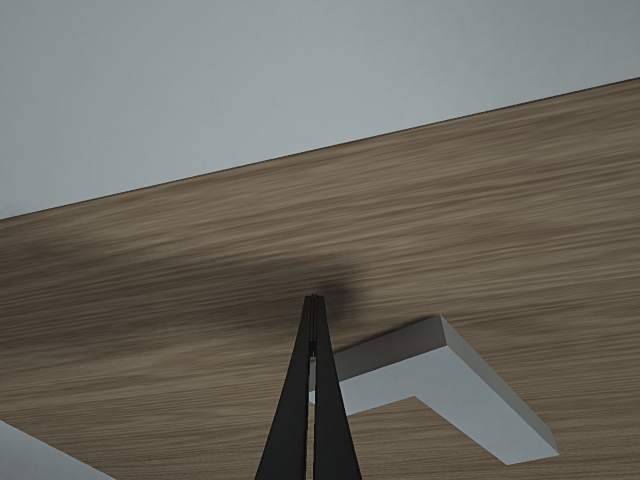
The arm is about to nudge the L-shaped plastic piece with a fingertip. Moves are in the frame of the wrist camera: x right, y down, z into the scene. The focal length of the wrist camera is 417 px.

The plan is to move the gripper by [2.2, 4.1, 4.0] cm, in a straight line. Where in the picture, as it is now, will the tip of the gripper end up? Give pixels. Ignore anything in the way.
[366, 381]

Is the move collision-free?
No
